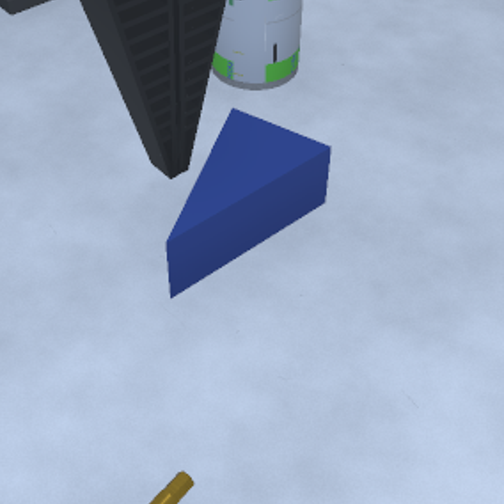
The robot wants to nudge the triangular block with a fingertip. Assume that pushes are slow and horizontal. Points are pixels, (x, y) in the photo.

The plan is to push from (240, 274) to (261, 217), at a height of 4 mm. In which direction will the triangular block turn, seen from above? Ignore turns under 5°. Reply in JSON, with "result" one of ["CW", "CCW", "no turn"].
{"result": "no turn"}
